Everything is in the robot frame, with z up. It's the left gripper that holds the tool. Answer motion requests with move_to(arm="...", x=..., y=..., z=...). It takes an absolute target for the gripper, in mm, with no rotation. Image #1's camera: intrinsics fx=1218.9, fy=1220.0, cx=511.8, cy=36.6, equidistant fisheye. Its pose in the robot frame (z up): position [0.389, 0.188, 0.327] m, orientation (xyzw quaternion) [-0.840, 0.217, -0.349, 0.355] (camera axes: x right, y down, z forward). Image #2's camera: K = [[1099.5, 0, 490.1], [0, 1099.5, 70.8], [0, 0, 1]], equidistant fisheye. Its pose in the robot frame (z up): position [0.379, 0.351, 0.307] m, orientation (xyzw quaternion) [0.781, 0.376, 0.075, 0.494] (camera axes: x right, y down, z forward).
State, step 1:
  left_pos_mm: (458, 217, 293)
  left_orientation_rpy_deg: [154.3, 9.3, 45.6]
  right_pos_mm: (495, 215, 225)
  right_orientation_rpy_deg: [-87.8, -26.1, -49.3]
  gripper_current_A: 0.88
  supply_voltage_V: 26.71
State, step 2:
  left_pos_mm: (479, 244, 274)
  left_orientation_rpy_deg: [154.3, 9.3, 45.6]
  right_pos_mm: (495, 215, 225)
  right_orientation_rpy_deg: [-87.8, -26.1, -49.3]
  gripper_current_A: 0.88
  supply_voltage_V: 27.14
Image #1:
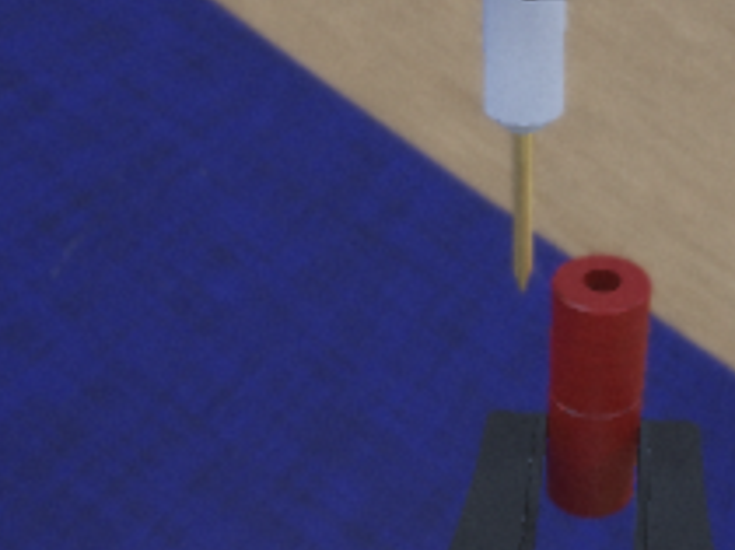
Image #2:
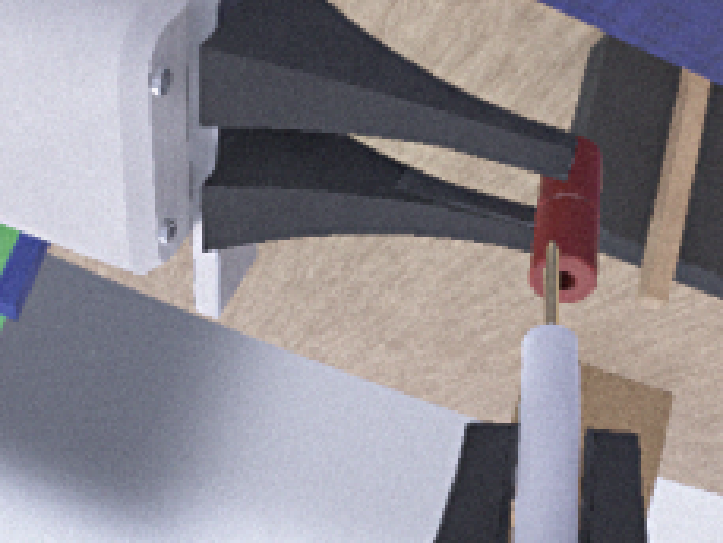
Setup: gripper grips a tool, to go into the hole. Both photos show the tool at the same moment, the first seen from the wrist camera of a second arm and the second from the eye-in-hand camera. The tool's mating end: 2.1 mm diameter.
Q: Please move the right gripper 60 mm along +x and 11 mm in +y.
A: move_to(arm="right", x=555, y=226, z=225)
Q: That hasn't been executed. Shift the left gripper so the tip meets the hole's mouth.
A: move_to(arm="left", x=487, y=240, z=277)
